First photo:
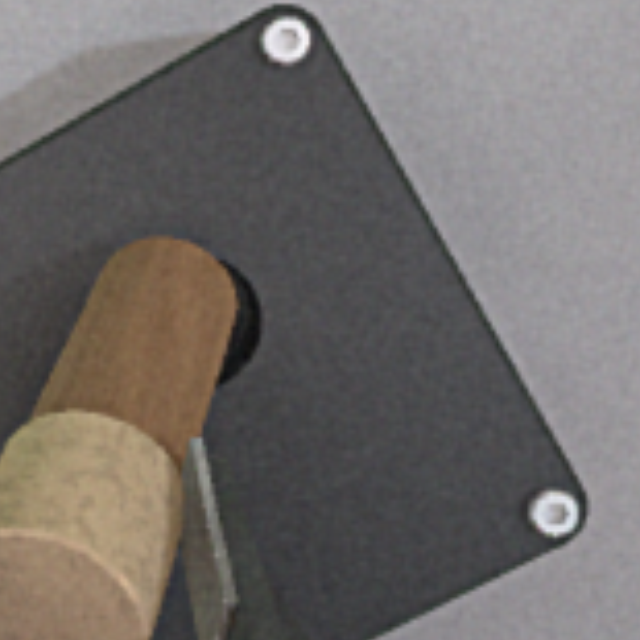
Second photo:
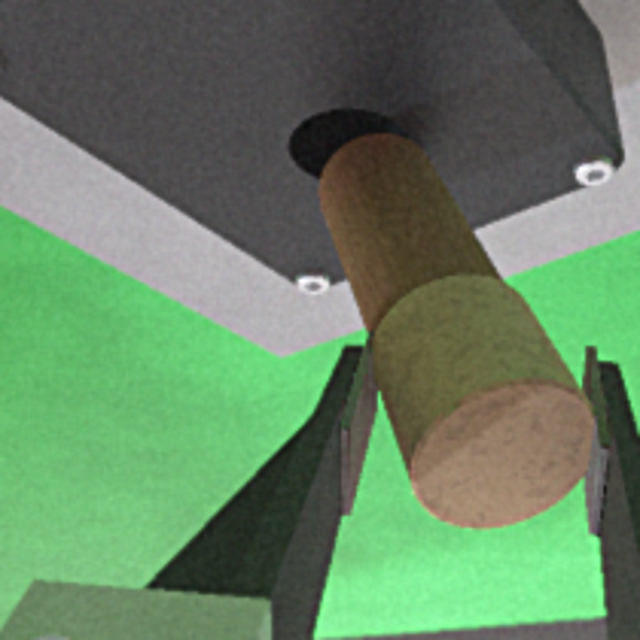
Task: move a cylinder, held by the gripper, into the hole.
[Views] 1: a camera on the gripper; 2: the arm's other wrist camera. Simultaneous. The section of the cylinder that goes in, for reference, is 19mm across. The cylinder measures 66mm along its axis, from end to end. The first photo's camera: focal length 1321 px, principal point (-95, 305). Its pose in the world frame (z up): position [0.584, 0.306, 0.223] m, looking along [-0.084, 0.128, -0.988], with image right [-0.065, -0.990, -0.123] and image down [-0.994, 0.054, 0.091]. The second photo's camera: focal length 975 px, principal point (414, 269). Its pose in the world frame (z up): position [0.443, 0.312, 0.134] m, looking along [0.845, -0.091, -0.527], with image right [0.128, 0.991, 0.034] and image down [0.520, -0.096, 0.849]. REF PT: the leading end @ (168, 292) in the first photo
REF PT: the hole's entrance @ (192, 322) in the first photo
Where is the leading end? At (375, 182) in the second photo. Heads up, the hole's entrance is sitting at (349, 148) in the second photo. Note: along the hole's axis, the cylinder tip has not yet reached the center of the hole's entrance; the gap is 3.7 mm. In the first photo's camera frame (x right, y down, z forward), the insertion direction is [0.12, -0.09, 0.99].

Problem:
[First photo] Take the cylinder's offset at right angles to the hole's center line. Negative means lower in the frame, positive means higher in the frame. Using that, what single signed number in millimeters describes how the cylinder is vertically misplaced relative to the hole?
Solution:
+5 mm

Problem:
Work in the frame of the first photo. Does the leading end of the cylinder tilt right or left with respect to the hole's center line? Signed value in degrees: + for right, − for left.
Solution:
14

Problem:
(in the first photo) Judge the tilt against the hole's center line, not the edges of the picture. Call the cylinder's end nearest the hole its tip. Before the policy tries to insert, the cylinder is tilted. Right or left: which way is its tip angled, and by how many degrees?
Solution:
Right, 14 degrees

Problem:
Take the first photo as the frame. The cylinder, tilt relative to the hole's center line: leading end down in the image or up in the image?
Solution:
Up

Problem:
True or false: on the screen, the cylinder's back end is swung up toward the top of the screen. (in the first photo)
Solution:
False
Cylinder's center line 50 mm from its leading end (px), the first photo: (81, 514)
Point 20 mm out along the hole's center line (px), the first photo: (206, 339)
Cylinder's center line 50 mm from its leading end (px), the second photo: (463, 367)
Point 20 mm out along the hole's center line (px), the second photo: (349, 253)
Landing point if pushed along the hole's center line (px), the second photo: (374, 164)
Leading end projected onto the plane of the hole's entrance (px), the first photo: (166, 290)
